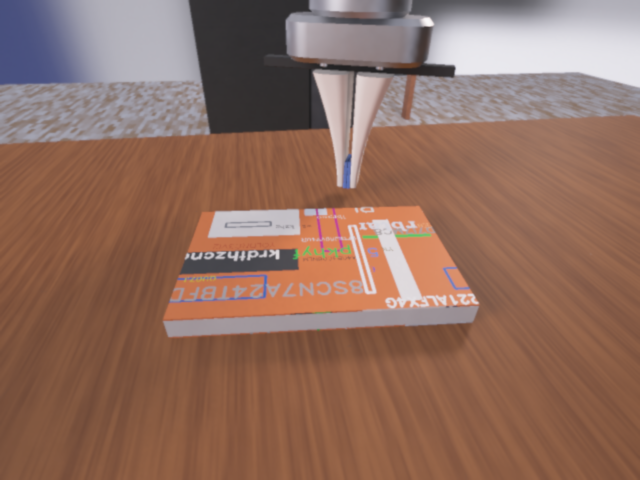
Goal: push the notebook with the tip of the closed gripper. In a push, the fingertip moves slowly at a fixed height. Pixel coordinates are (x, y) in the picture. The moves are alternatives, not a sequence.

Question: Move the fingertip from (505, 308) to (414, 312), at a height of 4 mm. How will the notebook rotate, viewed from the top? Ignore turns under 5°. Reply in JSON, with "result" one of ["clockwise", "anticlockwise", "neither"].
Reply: {"result": "clockwise"}

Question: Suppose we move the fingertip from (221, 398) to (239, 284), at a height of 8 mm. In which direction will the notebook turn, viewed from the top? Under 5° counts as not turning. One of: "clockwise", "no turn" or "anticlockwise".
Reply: clockwise

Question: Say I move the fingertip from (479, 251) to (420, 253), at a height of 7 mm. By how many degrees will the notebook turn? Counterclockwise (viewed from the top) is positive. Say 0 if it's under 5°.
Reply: 0
